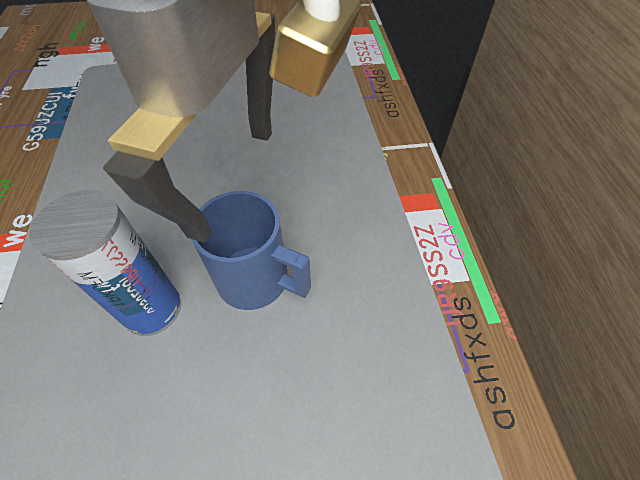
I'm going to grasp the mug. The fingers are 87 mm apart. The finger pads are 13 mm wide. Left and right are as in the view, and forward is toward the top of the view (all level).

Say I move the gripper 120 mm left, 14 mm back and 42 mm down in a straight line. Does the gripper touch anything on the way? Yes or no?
Yes
